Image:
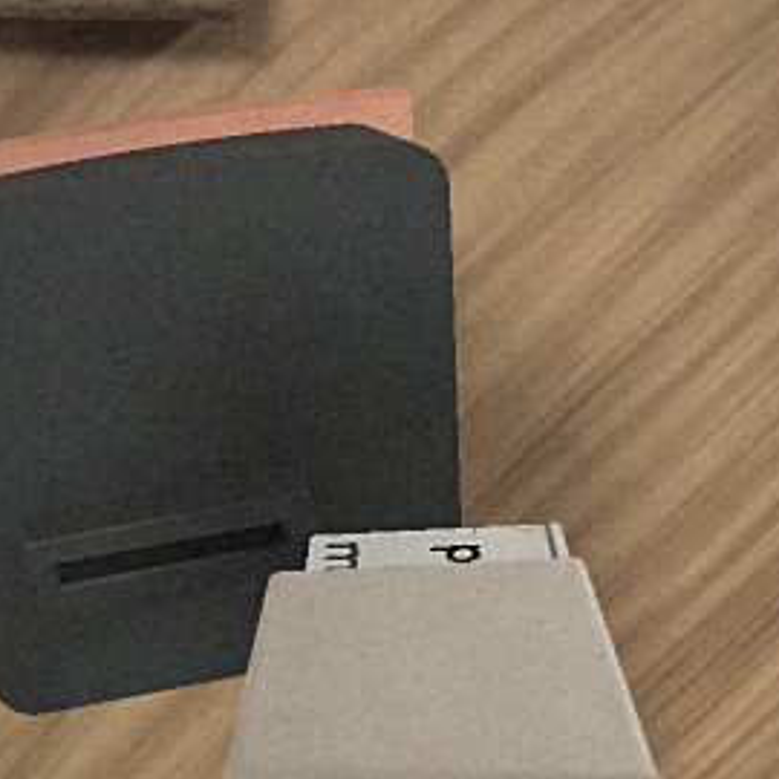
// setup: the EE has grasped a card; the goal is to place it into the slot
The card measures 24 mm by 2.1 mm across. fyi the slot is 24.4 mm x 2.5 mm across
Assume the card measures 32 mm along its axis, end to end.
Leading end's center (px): (436, 538)
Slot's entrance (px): (171, 555)
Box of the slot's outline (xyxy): [55, 523, 288, 587]
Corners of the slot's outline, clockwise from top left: (55, 566), (285, 523), (288, 544), (61, 587)
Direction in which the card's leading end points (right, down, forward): [-0.07, -0.55, 0.83]
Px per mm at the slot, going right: 9.5
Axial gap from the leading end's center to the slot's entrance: 10 mm
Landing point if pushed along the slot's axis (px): (410, 493)
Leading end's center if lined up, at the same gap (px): (175, 606)
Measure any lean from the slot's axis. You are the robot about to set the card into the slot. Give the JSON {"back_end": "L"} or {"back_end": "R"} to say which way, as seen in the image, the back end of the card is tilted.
{"back_end": "L"}
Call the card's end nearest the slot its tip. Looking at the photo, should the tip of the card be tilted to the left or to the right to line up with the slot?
To the left.
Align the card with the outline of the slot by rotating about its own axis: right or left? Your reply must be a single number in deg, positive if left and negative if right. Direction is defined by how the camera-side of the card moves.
0
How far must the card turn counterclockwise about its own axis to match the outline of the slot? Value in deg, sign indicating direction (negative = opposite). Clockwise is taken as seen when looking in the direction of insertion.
0
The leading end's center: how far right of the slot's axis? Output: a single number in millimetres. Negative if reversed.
26
